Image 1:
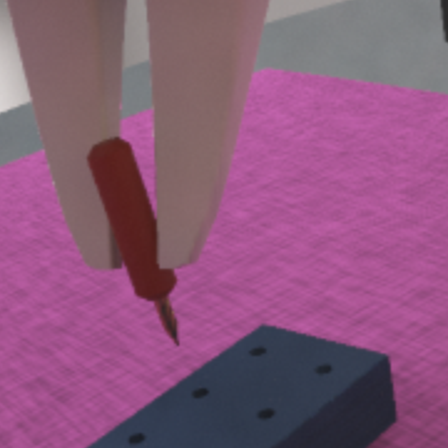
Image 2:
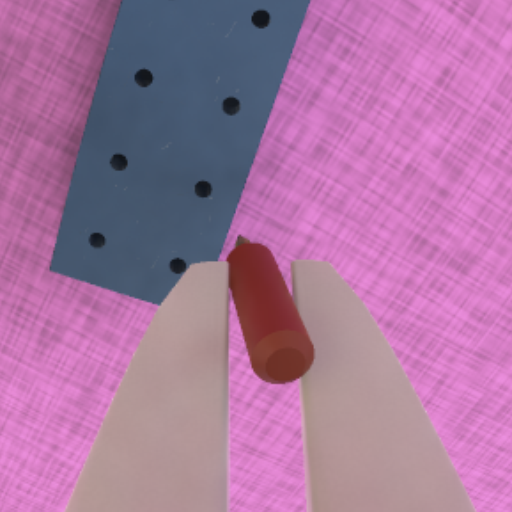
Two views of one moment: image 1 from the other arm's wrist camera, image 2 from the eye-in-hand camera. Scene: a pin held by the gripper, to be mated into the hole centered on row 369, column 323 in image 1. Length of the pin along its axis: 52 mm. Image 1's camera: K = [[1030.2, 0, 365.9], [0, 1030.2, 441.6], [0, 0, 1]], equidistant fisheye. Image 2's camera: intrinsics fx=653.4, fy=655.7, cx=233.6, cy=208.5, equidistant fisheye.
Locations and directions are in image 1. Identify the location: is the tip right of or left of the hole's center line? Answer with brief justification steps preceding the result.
Tip at (177, 345), hole at (323, 369)
Gap along the axis ≈ 7.5 mm
Pushed straight in, it lands at (184, 372)
Its miss has a component of 137.1 px left
Scale that way ≈ 4.17 px/mm
Offset = 137.1 / 4.17 = 32.9 mm
Answer: left
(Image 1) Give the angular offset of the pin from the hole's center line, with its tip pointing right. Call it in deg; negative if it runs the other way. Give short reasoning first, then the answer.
Tip at (177, 345)
50 mm back along its center line: (108, 152)
If it were straight, that would be at (131, 150)
The difference has a component of 24.6 px left
At about 4.46 px/mm, that's 24.6 / 4.46 = 5.5 mm
Its tail end leans asin(5.5 / 50) = 6° that way, so its tip points right
Answer: 6
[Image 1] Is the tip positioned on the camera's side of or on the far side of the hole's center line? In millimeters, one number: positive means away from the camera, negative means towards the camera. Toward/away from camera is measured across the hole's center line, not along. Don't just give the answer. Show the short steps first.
Image 1: tip at (177, 345), hole at (323, 369)
Image 2: tip at (239, 235), hole at (97, 240)
Let g be the gap along the axis, d the offset away from image 1's camera, and s the offset to the right in image 1
s ≈ -32.9 mm
In image 1 it looks 11.7 mm out along the axis: 0.87 g + 0.49 d + 0.04 s = 11.7
In image 2 it looks 28.2 mm across the axis (right is positive): 0.86 d - 0.52 s = 28.2
Solving: g = 7.7 mm, d = 12.9 mm
Answer: 12.9
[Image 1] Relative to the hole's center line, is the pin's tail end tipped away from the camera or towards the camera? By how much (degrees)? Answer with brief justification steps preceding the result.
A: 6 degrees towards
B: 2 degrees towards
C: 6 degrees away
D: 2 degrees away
If it were straight, the pin would be seen about 63° from end-on
It's seen about 69° from end-on
Its tail end leans 69 - 63 = 6° away from the camera, so its tip points towards the camera
Answer: C
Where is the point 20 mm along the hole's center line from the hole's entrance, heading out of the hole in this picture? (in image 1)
(310, 293)
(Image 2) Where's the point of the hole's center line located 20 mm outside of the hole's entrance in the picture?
(79, 275)
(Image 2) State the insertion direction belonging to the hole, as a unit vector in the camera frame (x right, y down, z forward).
[0.01, -0.33, 0.94]
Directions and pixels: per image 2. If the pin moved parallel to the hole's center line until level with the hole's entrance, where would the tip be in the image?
(239, 224)
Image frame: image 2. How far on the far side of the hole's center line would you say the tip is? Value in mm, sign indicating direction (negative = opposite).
-14.2
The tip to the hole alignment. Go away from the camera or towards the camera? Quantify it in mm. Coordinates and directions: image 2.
14.2 mm away
